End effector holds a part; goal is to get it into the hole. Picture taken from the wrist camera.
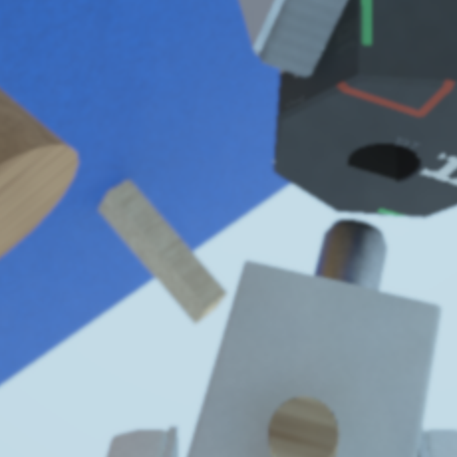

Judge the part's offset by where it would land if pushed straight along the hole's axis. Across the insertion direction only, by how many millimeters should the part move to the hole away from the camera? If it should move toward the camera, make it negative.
-3 mm

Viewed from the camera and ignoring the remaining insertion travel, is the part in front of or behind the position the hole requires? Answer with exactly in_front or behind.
behind

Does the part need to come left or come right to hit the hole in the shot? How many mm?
Right, 4 mm

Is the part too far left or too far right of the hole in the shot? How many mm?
Left, 4 mm

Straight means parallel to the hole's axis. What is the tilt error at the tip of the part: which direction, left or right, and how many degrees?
Right, 11.9°

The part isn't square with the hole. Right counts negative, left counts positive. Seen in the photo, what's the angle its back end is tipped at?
11.9°

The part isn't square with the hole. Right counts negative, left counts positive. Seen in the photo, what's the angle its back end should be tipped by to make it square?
-11.9°

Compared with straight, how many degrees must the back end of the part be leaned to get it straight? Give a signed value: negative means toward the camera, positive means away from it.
-3.9°

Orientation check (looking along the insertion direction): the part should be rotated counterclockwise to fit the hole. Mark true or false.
False

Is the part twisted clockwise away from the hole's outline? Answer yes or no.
No
